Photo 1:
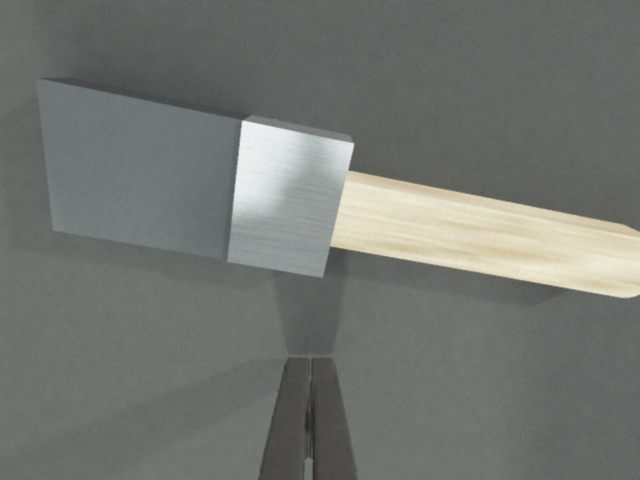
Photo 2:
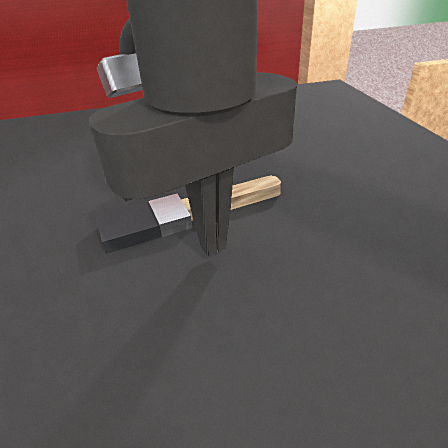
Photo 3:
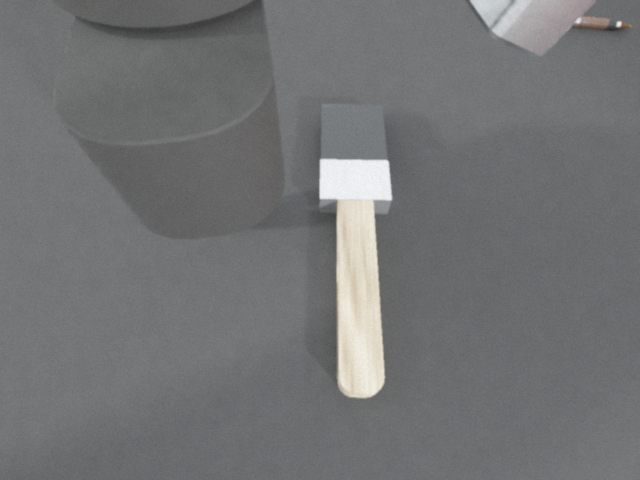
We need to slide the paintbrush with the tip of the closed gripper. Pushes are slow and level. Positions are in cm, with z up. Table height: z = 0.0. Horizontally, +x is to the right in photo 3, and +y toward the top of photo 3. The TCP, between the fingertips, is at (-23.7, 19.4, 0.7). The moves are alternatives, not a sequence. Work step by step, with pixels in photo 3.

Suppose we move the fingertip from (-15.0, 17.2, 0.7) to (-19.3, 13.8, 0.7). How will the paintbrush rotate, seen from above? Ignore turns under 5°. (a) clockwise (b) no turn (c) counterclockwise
Center of mass: (354, 204)
Path: (416, 247) to (329, 313)
Looking along the push, its line passes 3.8 cm left of the center of mass.
Pushing on the left turns it clockwise.
Answer: a

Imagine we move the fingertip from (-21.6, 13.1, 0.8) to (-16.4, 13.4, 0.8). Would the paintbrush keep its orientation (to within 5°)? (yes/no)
Center of mass: (354, 204)
Path: (277, 328) to (396, 321)
Looking along the push, its line passes 6.4 cm right of the center of mass.
Pushing on the right turns it counterclockwise.
Answer: no

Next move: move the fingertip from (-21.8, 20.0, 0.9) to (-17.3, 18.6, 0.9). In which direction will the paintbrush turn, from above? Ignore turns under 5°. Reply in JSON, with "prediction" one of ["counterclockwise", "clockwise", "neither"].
Center of mass: (354, 204)
Path: (280, 198) to (367, 220)
Looking along the push, its line passes 0.9 cm right of the center of mass.
Pushing on the right turns it counterclockwise.
Answer: {"prediction": "counterclockwise"}

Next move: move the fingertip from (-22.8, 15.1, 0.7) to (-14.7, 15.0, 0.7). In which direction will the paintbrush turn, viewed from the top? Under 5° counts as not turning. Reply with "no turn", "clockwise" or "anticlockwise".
Center of mass: (354, 204)
Path: (253, 285) to (428, 289)
Looking along the push, its line passes 4.7 cm right of the center of mass.
Pushing on the right turns it counterclockwise.
Answer: anticlockwise
